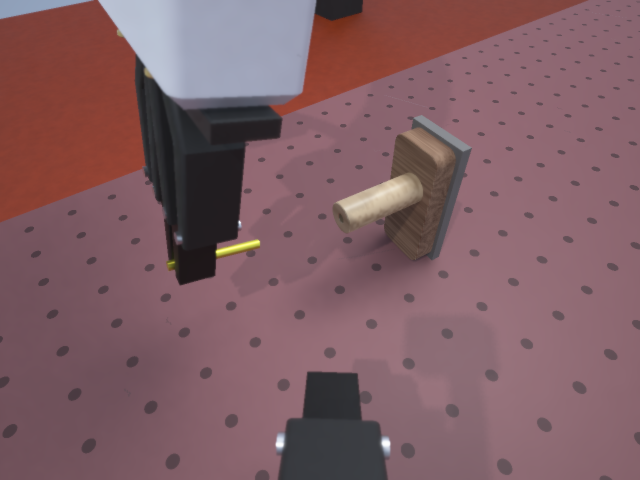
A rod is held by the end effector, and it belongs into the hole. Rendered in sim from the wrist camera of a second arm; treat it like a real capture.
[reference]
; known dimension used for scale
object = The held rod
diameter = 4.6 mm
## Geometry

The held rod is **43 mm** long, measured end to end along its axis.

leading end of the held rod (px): (258, 243)
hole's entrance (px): (340, 218)
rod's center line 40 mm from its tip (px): (174, 264)
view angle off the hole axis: 67°
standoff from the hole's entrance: 41 mm
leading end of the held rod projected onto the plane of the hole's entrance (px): (329, 213)
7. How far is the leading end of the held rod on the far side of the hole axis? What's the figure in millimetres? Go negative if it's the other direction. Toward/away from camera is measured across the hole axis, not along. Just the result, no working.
+11
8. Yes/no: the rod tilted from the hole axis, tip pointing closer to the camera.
no
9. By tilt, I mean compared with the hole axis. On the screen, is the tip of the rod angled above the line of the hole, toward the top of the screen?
No
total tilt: 14°
